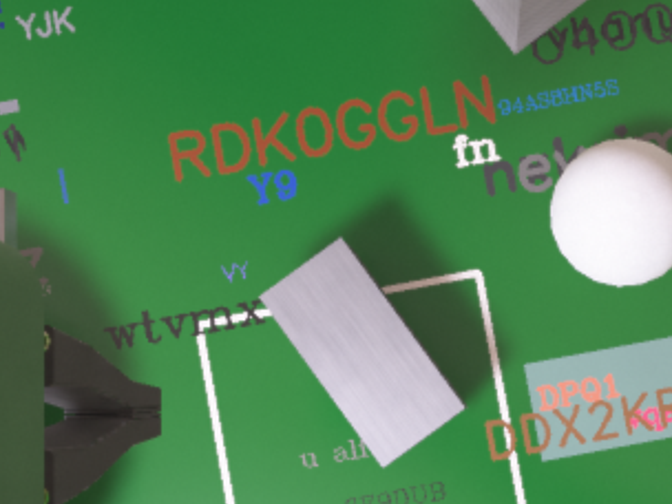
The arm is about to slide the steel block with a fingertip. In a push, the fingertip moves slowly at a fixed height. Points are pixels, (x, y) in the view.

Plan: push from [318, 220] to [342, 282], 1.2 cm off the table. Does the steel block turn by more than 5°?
No
